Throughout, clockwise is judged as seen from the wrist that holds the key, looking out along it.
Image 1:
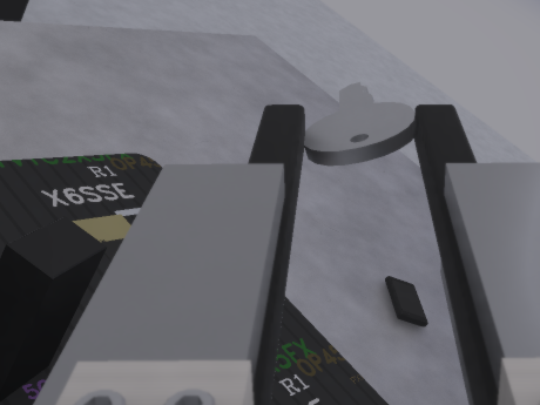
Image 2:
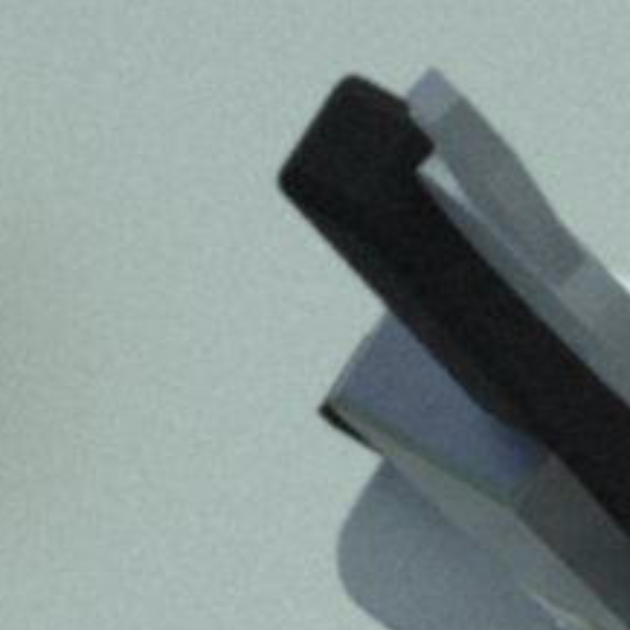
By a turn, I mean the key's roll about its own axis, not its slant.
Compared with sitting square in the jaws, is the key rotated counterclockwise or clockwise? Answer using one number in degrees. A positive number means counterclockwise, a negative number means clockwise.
13

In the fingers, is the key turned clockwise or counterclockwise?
Counterclockwise
